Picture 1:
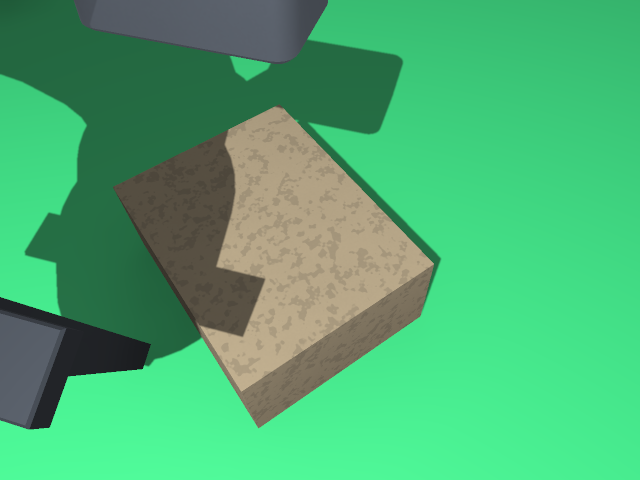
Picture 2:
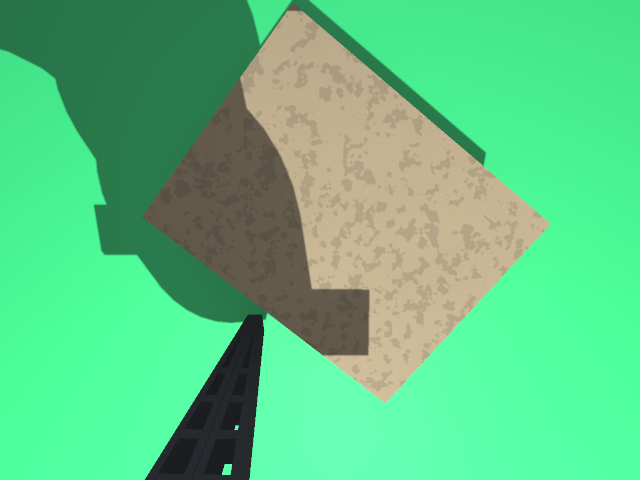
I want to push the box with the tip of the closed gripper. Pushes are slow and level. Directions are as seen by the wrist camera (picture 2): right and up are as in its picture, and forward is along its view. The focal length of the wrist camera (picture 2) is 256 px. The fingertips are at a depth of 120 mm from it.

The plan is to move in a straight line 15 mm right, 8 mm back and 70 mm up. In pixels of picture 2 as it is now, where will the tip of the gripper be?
[286, 168]

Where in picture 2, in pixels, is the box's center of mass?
[339, 218]

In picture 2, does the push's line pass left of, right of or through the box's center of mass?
Left of it

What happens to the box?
It slides, and turns clockwise by about 40° (seen from above).
